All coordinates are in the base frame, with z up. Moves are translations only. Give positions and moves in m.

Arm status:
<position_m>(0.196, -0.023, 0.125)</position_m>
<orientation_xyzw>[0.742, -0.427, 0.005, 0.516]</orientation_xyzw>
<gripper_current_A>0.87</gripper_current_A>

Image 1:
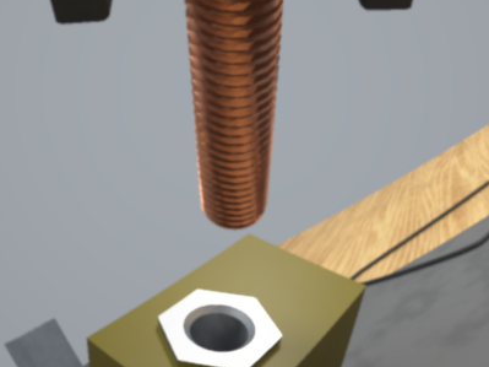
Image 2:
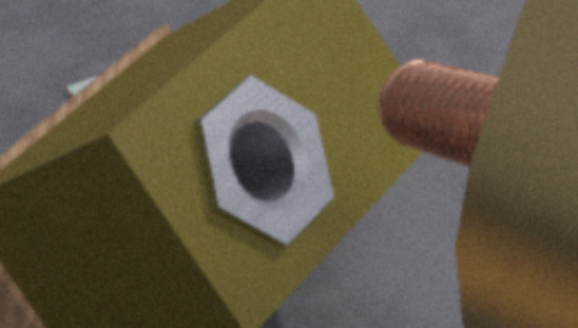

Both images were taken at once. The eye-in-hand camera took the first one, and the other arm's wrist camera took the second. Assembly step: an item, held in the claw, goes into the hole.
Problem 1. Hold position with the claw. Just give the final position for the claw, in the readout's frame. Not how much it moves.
(0.196, -0.023, 0.125)

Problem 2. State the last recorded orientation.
[0.742, -0.427, 0.005, 0.516]
